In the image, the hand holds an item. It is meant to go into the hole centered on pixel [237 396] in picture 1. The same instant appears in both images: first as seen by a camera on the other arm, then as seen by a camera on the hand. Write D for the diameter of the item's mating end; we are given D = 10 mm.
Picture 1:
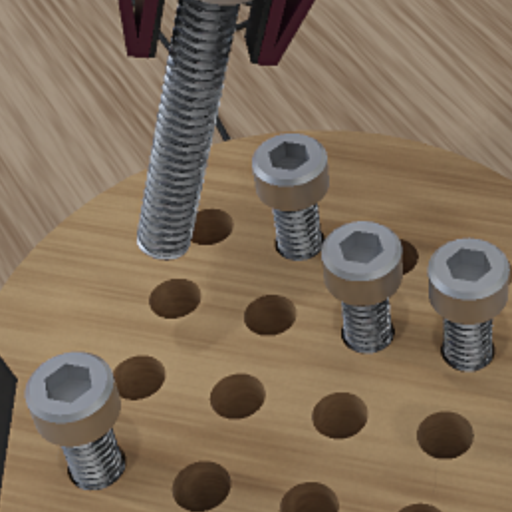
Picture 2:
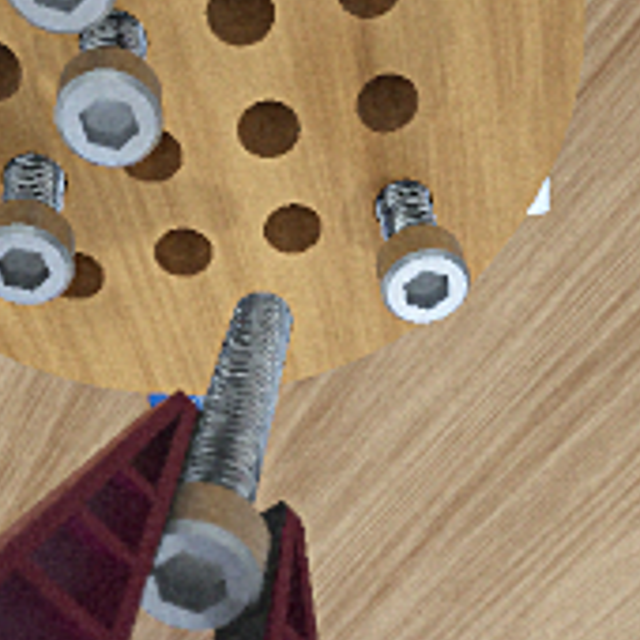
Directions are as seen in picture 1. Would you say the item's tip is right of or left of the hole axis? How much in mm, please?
left, 7.6 mm

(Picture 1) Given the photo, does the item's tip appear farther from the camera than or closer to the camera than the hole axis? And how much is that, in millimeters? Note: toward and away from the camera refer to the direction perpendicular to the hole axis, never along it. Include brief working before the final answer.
Picture 1: tip at (162,242), hole at (237,396)
Picture 2: tip at (263,317), hole at (268,129)
Let g be the gap along the axis, d the offset away from picture 1's camera, and s the offset to the right in picture 1
s ≈ -7.6 mm
In picture 1 it looks 30.2 mm out along the axis: 0.6 g + 0.8 d + 0.02 s = 30.2
In picture 2 it looks -5.2 mm across the axis (right is positive): -0.83 d - 0.56 s = -5.2
Solving: g = 35.4 mm, d = 11.4 mm
Answer: farther, 11.4 mm

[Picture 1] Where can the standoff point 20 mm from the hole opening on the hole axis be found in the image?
(225,332)

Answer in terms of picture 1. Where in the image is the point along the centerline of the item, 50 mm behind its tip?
(205,22)

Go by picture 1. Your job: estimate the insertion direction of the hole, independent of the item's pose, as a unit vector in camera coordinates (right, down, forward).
[0.02, 0.69, 0.72]

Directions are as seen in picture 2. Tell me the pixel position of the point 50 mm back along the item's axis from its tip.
(214,493)

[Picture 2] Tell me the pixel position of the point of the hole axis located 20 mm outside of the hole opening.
(277,192)

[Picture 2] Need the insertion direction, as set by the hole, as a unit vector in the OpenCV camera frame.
[-0.12, -0.71, 0.69]

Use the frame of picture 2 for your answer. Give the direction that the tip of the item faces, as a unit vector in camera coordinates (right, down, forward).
[0.06, -0.54, 0.84]

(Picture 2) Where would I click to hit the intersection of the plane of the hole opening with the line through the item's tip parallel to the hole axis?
(249,196)

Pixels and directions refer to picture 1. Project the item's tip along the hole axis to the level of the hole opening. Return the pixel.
(190,360)

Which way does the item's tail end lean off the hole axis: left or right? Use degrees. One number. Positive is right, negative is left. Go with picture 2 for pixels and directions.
-9

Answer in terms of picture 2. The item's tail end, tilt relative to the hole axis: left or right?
left
